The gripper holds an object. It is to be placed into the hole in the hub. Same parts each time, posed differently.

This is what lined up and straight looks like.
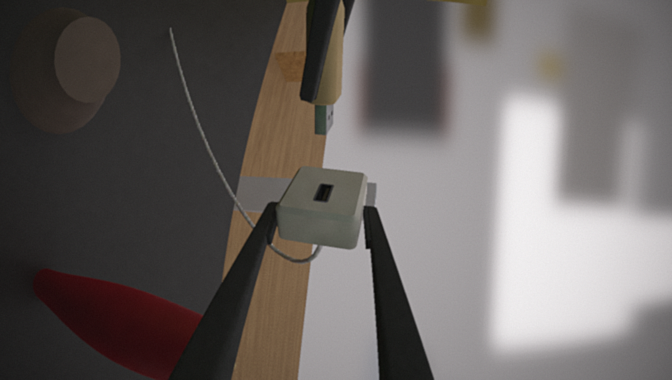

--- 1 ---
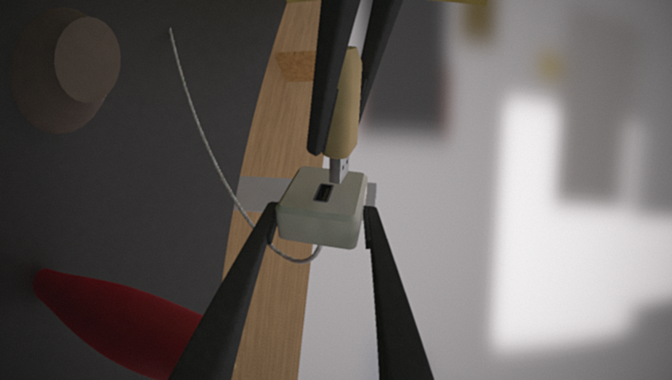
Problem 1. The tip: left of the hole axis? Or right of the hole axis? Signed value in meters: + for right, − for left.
0.0061
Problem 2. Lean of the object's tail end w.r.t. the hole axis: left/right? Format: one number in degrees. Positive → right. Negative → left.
0.0
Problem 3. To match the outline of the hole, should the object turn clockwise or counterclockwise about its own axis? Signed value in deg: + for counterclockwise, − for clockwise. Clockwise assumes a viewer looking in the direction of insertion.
7.9
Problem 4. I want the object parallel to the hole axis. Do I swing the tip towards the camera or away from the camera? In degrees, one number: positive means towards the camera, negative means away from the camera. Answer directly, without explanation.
0.0
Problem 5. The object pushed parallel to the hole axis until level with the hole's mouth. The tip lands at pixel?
(338, 194)
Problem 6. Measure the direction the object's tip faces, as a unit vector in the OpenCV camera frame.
[-0.03, 0.84, 0.54]
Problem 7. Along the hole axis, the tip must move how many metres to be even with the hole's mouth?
0.0088 m

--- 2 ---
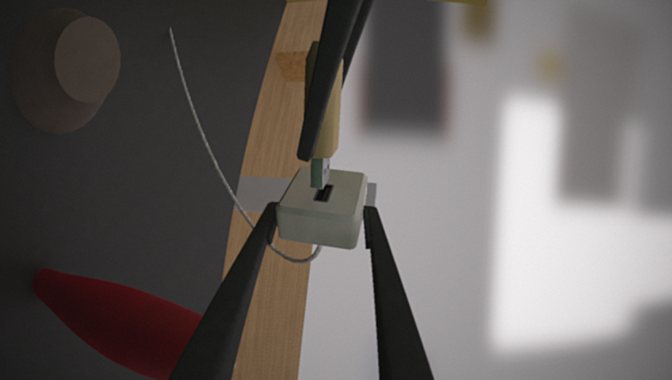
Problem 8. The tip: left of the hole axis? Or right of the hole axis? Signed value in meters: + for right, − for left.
-0.0014
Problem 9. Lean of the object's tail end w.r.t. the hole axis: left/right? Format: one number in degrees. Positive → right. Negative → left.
1.8
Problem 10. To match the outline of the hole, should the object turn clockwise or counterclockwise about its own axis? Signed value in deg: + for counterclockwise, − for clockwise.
0.0
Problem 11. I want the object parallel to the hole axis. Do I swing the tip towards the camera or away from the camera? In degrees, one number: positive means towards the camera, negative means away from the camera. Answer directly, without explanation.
-10.2
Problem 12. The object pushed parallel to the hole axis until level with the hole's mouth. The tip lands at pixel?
(320, 207)
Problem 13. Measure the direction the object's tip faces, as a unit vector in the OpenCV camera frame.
[-0.05, 0.92, 0.39]
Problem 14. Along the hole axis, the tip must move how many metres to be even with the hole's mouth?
0.0113 m

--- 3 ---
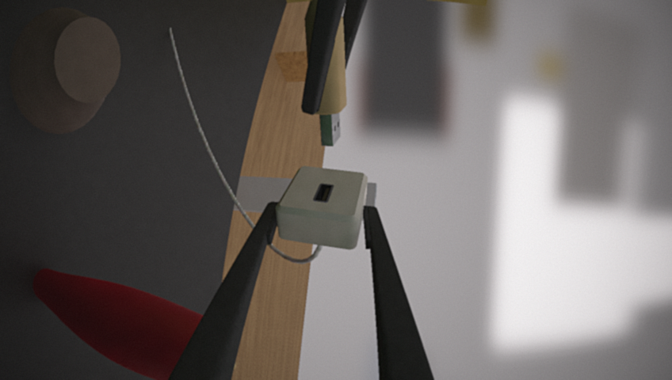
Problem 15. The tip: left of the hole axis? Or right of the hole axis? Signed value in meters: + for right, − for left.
0.0027
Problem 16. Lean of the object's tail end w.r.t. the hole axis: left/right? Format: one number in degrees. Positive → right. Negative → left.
-4.1
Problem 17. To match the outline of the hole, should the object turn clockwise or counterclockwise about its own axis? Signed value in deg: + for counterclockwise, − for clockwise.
1.7
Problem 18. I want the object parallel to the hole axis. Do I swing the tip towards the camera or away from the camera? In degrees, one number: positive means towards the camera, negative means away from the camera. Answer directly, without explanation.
-6.4
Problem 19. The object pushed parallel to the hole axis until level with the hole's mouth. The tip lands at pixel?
(330, 197)
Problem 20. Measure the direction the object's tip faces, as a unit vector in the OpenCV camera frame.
[0.05, 0.89, 0.45]
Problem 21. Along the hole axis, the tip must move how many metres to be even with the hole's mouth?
0.0250 m
